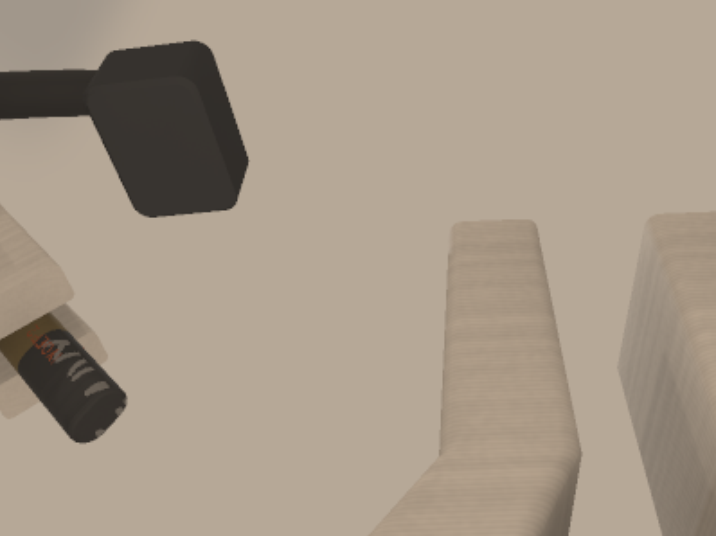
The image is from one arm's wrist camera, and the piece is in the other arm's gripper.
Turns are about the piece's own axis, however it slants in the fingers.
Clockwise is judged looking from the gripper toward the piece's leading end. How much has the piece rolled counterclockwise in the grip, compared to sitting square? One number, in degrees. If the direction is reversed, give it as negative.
-22
